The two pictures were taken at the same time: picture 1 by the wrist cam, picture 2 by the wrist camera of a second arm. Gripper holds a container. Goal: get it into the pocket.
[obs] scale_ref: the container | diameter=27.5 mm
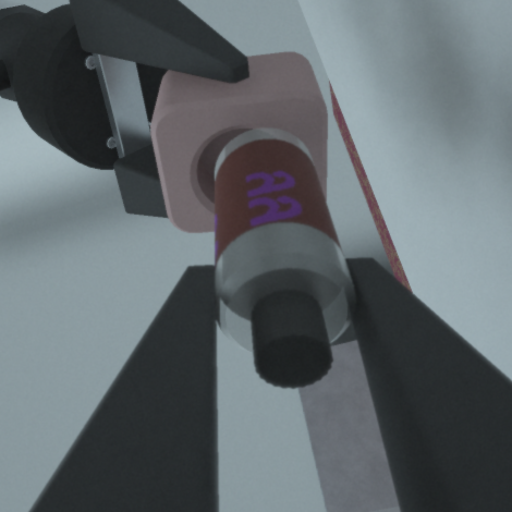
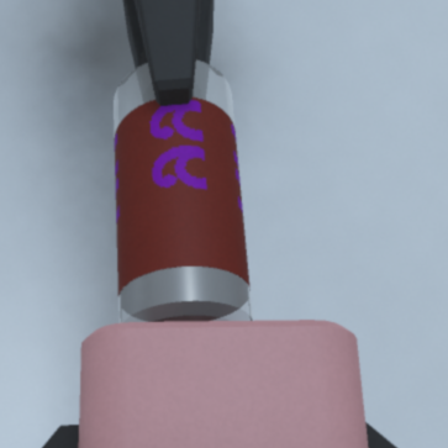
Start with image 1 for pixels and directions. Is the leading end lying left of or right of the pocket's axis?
right

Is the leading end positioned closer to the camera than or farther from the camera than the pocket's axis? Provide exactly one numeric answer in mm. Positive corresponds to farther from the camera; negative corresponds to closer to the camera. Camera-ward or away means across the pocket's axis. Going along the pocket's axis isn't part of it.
-5.9

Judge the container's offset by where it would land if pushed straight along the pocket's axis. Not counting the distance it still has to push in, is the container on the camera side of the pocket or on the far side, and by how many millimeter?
On the camera side, 5.9 mm.

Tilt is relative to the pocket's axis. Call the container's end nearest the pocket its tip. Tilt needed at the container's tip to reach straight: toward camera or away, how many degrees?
Toward, 1.9°

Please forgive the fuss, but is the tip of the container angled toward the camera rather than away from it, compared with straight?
No
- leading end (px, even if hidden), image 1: x=263, y=171
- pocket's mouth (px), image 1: x=244, y=176
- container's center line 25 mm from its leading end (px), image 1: x=270, y=218
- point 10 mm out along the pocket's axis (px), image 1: x=245, y=193
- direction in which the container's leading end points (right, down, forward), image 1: [0.01, -0.60, 0.80]
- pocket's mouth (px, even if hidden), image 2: x=219, y=369
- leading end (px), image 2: x=186, y=338
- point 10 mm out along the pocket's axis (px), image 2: x=217, y=321
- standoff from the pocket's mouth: 8.5 mm
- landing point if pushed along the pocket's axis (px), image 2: x=187, y=378
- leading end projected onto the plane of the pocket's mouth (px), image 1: x=261, y=156
